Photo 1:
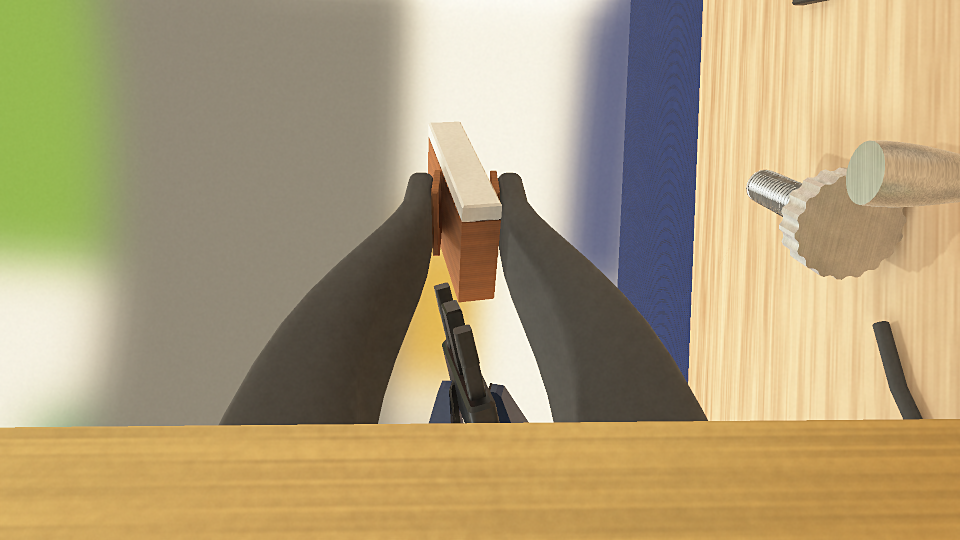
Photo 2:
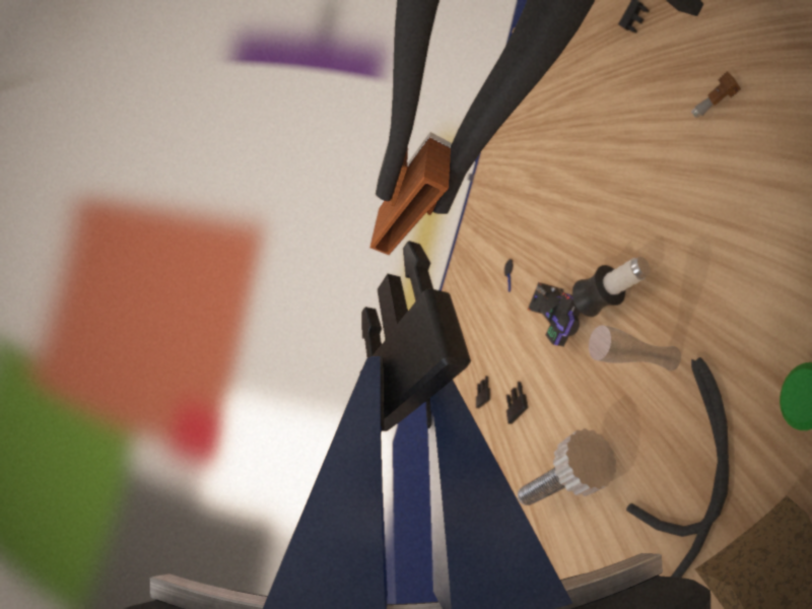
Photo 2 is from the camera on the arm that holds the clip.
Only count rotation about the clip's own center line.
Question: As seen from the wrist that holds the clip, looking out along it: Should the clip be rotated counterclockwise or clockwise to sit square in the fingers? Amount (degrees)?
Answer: Counterclockwise, 26°

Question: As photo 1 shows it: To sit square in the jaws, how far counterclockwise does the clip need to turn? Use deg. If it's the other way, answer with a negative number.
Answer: -26

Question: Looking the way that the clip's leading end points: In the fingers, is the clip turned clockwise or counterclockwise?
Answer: Clockwise

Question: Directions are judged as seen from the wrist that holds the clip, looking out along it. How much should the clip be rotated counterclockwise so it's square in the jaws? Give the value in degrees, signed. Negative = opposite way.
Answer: 26
